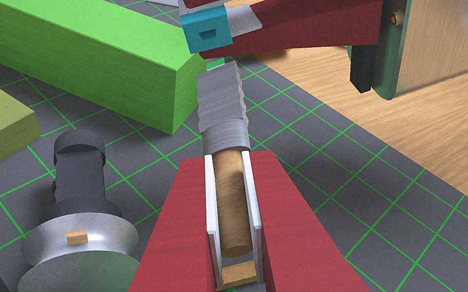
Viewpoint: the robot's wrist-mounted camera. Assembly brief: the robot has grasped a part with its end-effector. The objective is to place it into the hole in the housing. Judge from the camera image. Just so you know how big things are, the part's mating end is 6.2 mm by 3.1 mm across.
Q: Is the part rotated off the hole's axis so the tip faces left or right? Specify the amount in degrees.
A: Right, 4.6°
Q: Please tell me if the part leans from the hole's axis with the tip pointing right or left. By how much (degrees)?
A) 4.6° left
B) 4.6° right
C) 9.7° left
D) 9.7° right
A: B
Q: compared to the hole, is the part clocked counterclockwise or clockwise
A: counterclockwise
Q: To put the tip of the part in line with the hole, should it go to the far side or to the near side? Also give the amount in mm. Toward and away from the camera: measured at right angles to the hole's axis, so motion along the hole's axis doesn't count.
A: Near side, 3.5 mm
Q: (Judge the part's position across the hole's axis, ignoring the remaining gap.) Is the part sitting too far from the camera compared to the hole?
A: Yes
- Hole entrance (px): (208, 34)
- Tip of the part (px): (217, 64)
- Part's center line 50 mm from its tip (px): (229, 183)
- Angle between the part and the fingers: 13.6°
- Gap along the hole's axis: 13.0 mm
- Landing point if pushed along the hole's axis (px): (211, 42)
